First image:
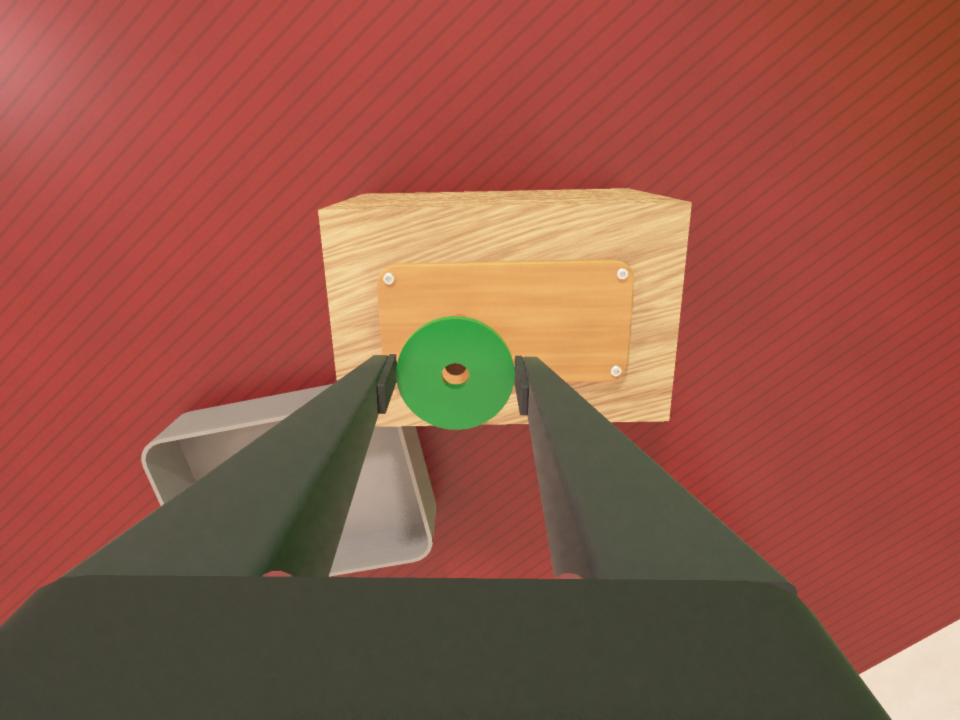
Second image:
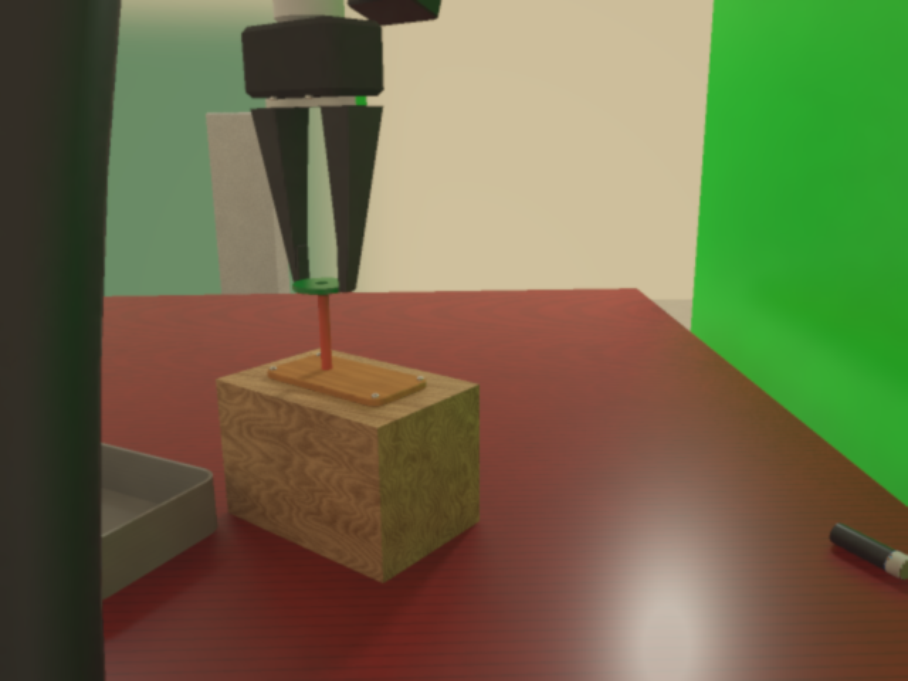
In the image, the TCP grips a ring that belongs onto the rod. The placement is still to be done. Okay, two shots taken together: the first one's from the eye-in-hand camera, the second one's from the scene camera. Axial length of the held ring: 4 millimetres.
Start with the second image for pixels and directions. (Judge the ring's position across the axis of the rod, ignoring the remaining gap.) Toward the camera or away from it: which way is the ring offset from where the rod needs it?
Toward
